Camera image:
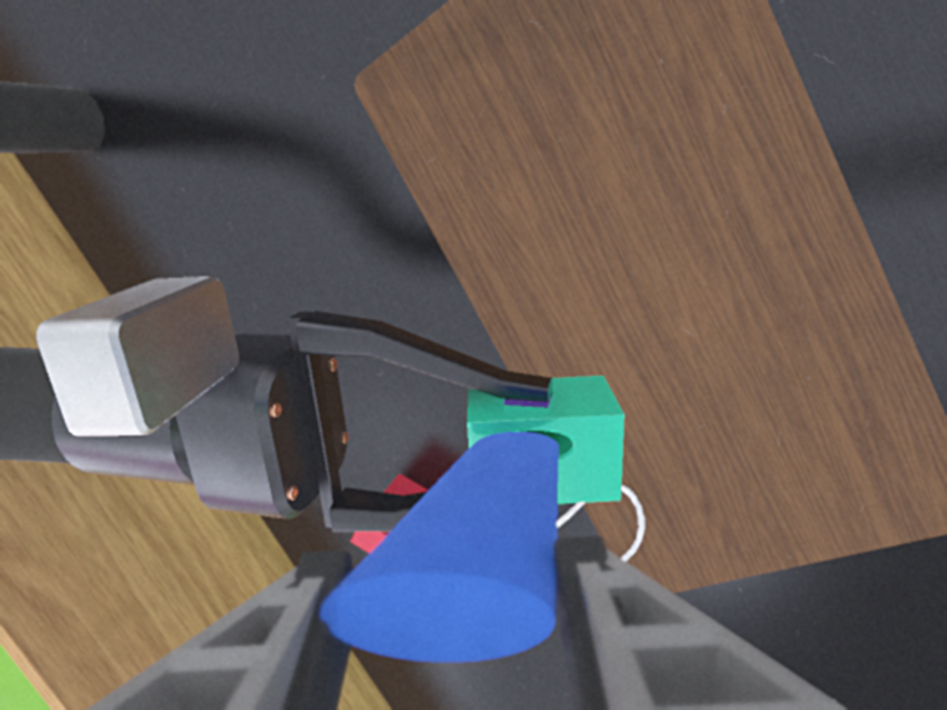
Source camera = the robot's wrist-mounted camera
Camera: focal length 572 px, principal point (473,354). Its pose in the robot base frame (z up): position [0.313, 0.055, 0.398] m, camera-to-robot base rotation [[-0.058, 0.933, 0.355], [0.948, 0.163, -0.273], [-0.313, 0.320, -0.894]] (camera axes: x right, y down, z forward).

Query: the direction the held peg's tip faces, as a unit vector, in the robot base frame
[0.34, -0.13, -0.93]

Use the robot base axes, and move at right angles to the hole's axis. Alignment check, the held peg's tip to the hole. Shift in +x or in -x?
+x

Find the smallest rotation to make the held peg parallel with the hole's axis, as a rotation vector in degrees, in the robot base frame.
[-10, 19, -6]

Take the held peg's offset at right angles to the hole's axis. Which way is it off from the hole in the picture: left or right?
Left

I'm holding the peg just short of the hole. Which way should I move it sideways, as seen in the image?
Right.

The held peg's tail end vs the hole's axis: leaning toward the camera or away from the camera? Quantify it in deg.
toward, 22°

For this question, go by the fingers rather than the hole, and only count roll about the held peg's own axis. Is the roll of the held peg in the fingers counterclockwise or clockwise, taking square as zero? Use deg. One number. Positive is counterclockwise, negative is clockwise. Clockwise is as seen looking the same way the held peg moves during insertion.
-1

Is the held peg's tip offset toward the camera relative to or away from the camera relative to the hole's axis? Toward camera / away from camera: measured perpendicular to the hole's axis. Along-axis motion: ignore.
toward

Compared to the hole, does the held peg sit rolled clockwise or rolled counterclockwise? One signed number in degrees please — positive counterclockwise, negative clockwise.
1

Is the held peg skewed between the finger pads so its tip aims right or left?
right
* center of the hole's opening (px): (529,447)
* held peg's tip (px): (514,448)
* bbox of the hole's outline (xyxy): [486, 431, 572, 463]
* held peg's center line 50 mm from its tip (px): (497,484)
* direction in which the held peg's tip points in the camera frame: [0.15, -0.01, 0.99]
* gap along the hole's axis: 0.6 cm
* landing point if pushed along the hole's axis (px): (513,438)
